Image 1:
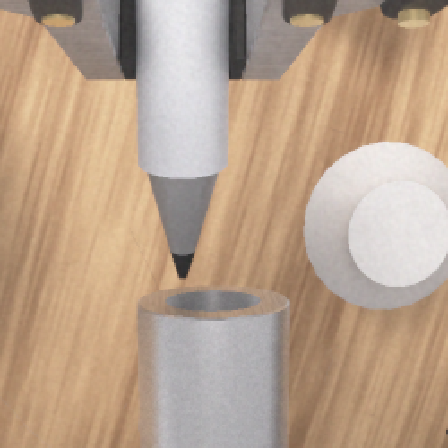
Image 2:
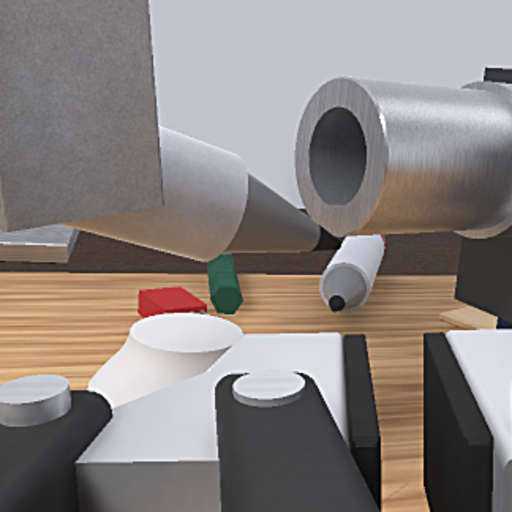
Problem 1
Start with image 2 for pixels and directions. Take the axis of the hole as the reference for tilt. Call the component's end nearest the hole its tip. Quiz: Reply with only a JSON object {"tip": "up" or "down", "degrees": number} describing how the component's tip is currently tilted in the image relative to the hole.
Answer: {"tip": "down", "degrees": 17}

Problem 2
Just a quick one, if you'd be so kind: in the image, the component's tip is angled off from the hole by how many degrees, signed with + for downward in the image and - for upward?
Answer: +17°

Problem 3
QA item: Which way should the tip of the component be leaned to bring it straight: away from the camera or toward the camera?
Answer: The tip should be leaned 3° toward the camera.

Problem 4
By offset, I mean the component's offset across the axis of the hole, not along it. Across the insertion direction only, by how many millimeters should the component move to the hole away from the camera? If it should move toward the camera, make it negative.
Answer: +2.9 mm

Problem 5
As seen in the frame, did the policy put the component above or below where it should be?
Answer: Below
